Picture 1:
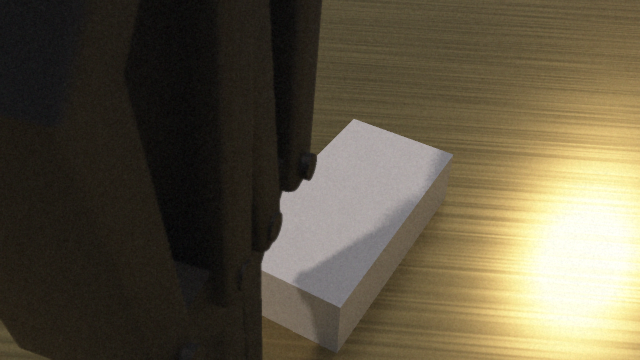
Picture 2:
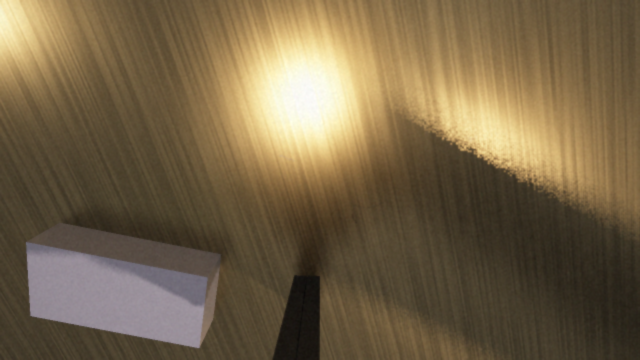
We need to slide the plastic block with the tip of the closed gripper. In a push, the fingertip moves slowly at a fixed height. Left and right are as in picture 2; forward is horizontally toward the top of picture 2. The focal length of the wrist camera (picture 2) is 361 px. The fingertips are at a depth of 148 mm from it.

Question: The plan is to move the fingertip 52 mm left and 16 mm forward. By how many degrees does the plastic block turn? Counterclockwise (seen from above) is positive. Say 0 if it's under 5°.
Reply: 15
